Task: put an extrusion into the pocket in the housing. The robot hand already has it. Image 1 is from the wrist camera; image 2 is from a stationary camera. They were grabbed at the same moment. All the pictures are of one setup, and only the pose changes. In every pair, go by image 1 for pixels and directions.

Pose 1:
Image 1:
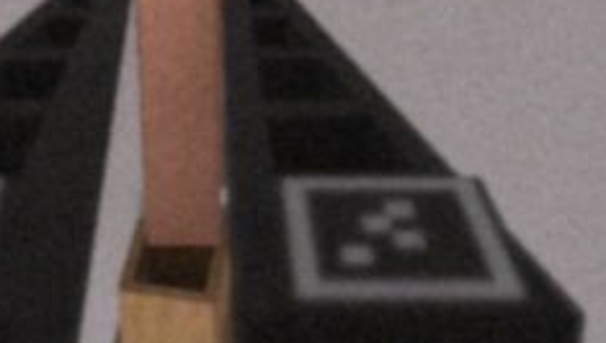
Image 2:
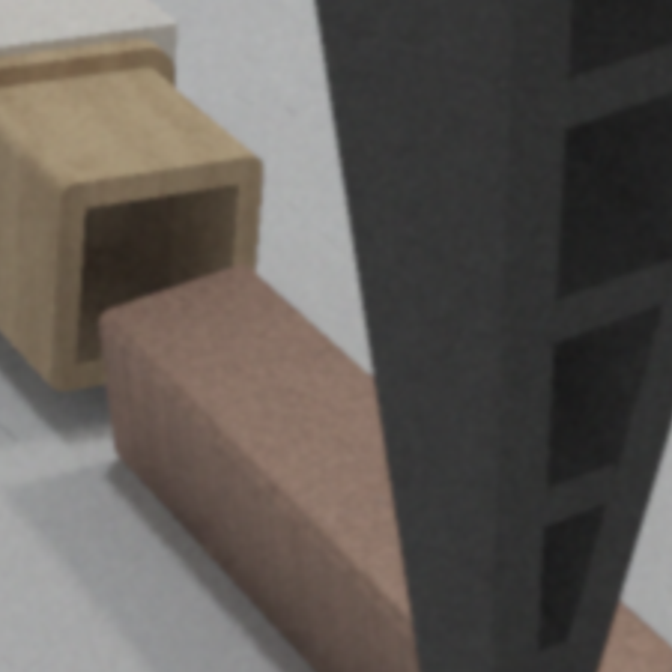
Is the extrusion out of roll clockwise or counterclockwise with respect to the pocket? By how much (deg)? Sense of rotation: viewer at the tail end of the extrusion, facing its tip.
Counterclockwise, 10°
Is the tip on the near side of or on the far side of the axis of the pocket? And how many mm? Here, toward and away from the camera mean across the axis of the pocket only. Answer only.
Far side, 4.6 mm
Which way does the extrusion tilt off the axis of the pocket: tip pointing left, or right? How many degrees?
0°
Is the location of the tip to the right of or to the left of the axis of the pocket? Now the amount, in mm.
Right, 1.8 mm
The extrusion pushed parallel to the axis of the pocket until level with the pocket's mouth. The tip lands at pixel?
[183, 240]

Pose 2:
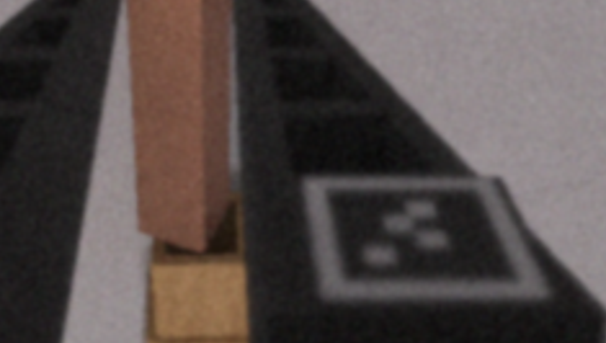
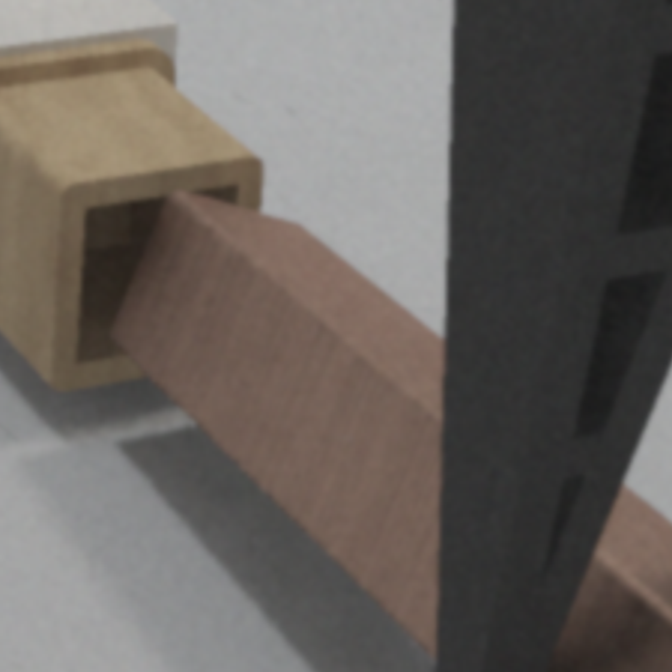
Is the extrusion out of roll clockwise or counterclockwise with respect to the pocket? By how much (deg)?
Clockwise, 22°
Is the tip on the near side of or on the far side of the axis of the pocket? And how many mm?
Far side, 0.2 mm
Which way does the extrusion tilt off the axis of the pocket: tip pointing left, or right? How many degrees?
Left, 1°
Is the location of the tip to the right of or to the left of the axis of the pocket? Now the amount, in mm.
Left, 3.5 mm
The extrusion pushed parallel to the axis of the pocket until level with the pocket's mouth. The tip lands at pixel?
[184, 227]

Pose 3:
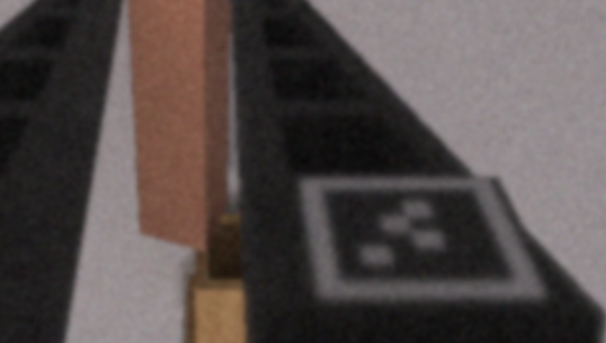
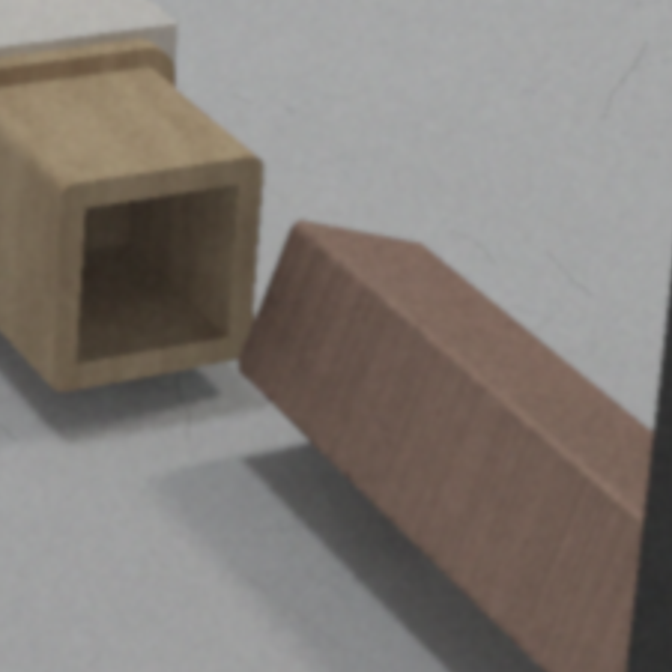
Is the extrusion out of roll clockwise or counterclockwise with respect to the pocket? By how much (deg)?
Clockwise, 19°
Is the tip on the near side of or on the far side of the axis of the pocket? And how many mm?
Far side, 0.7 mm
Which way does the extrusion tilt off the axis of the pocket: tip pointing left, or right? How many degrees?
0°
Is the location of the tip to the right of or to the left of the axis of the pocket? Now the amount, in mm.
Left, 12.4 mm
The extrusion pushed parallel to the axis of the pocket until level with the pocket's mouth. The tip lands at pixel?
[185, 247]

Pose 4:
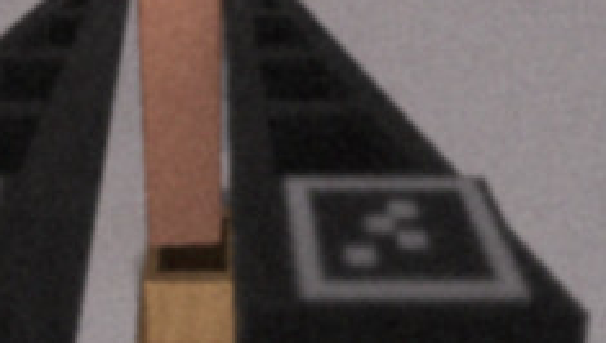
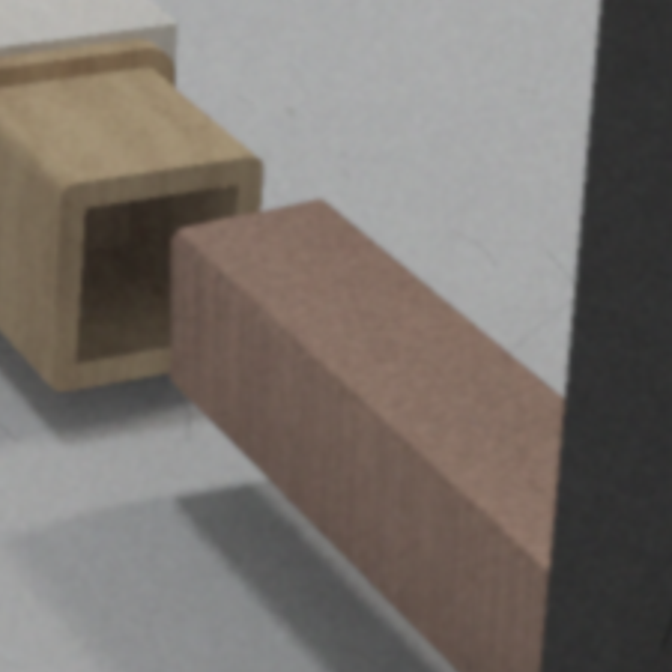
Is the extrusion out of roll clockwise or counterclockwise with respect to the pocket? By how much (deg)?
Counterclockwise, 3°
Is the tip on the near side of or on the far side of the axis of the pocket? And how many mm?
Near side, 4.2 mm
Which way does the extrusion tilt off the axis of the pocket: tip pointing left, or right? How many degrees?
0°
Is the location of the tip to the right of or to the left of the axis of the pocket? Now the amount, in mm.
Left, 2.0 mm
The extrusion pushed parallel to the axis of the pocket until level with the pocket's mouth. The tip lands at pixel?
[183, 259]

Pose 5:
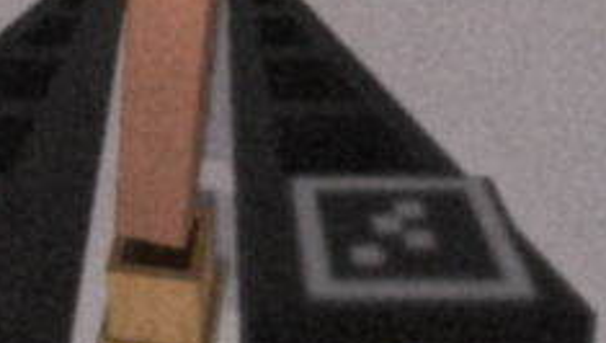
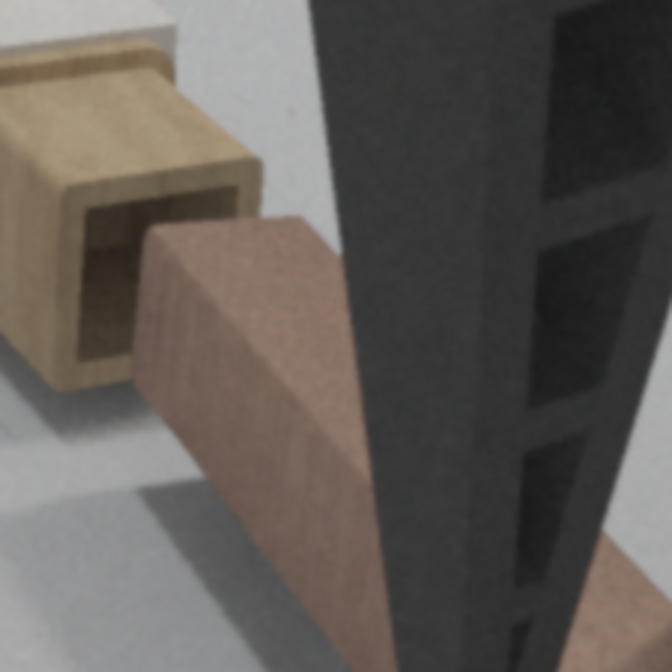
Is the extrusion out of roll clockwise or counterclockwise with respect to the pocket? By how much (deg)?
Clockwise, 2°
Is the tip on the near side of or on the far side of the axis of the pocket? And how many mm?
Near side, 2.9 mm
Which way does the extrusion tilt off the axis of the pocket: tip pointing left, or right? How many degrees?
Left, 5°
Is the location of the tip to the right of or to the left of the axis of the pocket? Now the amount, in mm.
Left, 0.6 mm
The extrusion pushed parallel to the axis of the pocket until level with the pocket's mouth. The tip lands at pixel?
[158, 250]

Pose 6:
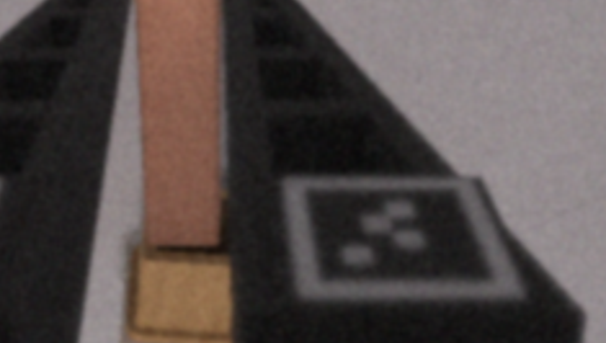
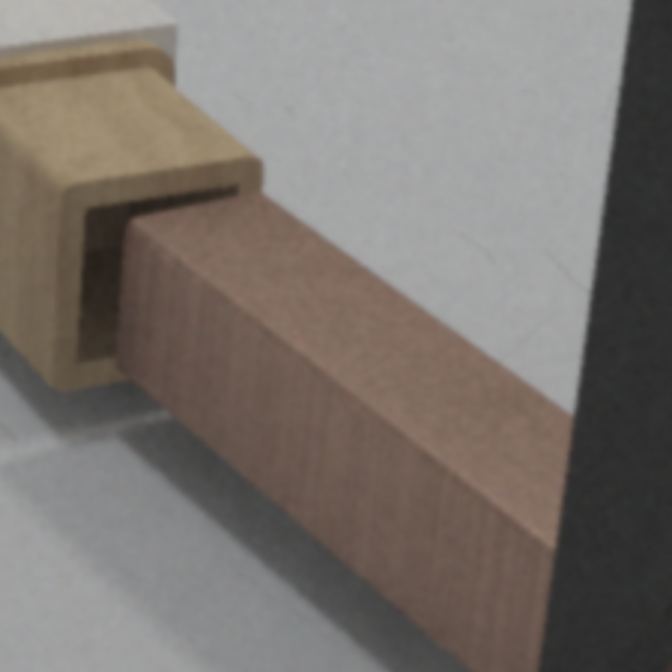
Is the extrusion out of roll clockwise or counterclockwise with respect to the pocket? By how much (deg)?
0°
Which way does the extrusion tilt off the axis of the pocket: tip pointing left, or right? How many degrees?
Right, 6°
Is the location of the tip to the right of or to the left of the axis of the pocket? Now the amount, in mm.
Left, 2.3 mm
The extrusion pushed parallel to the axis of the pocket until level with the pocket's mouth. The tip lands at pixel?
[182, 223]
